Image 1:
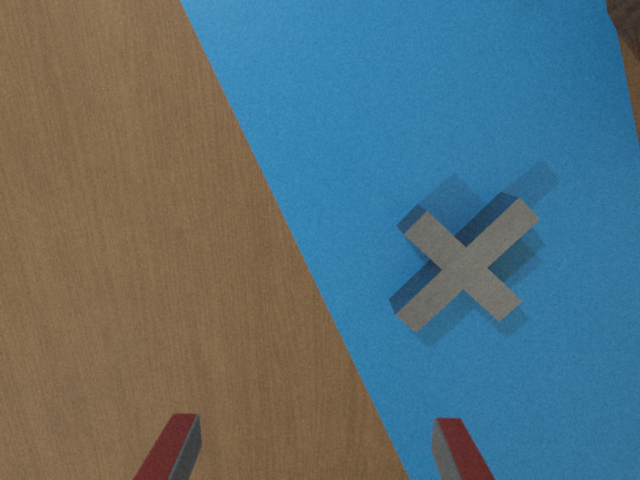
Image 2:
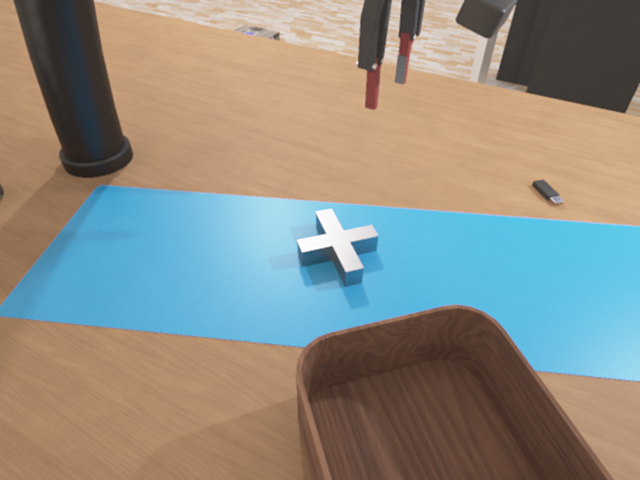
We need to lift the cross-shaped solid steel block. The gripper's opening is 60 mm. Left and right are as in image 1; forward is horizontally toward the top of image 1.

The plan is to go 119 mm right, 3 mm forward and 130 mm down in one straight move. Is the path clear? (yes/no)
no
